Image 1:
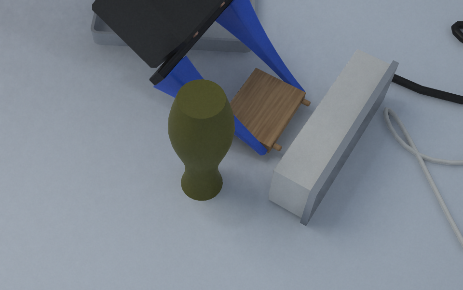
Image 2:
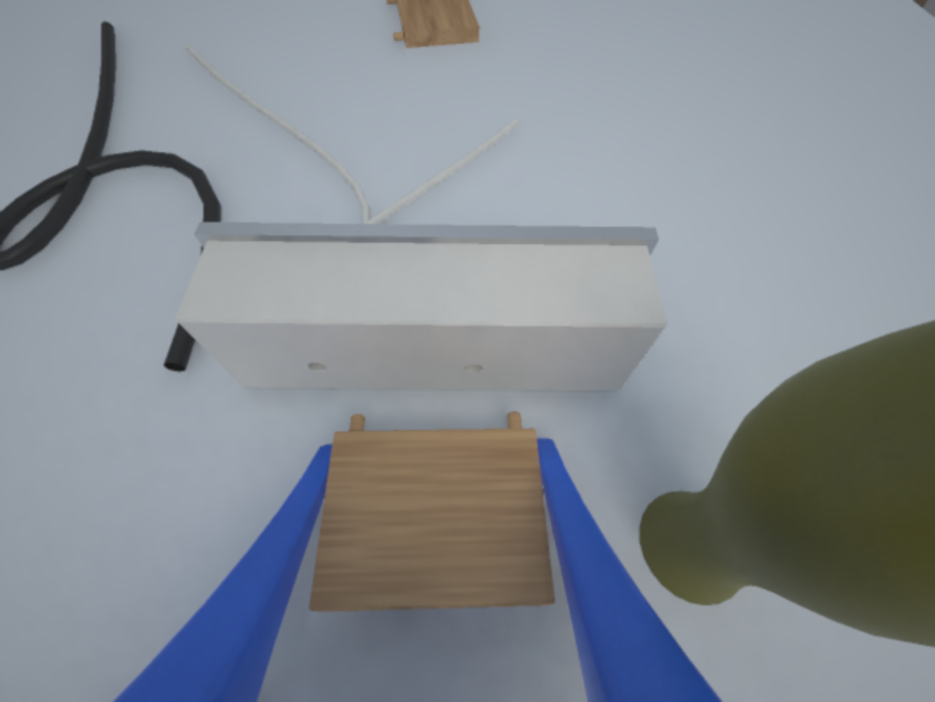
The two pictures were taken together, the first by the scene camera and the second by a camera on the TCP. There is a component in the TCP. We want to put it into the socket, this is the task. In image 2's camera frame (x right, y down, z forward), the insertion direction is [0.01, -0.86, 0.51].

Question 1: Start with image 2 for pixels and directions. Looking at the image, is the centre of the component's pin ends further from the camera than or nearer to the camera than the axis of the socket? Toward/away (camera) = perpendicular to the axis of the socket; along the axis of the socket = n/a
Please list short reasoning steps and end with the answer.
Image 2: leading end at (436, 414), socket at (395, 368)
Image 1: leading end at (295, 126), socket at (318, 115)
Let g be the gap along the axis, d the offset away from image 2's camera, and s the offset to the right in image 2
s ≈ 13.1 mm
In image 2 it looks 12.7 mm out along the axis: 0.89 g + 0.46 d - 0.03 s = 12.7
In image 1 it looks 11.5 mm out along the axis: 0.99 g - 0.14 d + 0.08 s = 11.5
Solving: g = 11.4 mm, d = 6.3 mm
Answer: further

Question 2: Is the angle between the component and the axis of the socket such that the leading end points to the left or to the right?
left

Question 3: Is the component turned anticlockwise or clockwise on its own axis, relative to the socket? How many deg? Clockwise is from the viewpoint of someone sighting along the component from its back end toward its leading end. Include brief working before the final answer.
Across its leading end, its midline runs from (351, 415) to (520, 413)
Matched to the socket, that would run from (351, 416) to (520, 412)
So it's rolled about 1° clockwise
Answer: 1° clockwise

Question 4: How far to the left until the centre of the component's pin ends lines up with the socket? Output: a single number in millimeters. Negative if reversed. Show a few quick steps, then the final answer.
Leading end at (436, 414), socket at (395, 368)
Gap along the axis ≈ 11.4 mm
Pushed straight in, it lands at (438, 380)
Its miss has a component of 43.2 px to the right
Scale that way ≈ 3.3 px/mm
Offset = 43.2 / 3.3 = 13.1 mm
Answer: 13.1

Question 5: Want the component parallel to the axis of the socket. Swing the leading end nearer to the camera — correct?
yes

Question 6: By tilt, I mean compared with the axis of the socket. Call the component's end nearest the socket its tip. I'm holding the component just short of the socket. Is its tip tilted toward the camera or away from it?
Away from the camera.

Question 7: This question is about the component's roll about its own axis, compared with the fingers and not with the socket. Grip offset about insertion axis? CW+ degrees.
+2°

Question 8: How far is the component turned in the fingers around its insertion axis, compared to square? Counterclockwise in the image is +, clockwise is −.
-2°
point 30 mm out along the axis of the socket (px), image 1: (283, 97)
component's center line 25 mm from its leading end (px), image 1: (265, 110)
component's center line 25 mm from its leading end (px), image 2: (435, 500)
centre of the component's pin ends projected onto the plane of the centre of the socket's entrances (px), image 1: (309, 133)

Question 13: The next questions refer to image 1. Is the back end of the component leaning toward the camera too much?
Yes

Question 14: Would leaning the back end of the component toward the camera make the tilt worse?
Yes
